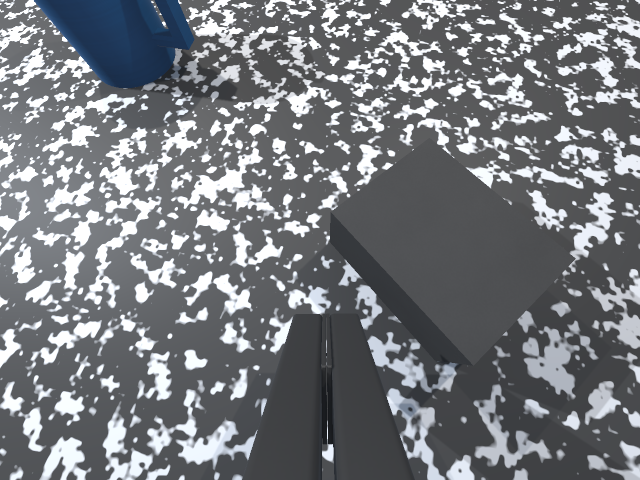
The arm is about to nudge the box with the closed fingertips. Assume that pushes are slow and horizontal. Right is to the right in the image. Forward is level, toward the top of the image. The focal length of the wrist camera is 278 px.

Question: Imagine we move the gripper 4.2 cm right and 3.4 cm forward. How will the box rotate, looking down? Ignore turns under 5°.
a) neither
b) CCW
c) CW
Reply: a

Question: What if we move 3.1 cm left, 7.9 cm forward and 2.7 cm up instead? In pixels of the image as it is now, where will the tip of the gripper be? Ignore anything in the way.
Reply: (255, 152)

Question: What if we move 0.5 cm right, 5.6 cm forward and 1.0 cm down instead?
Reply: (335, 231)

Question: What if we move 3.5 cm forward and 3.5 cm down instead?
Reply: (325, 278)
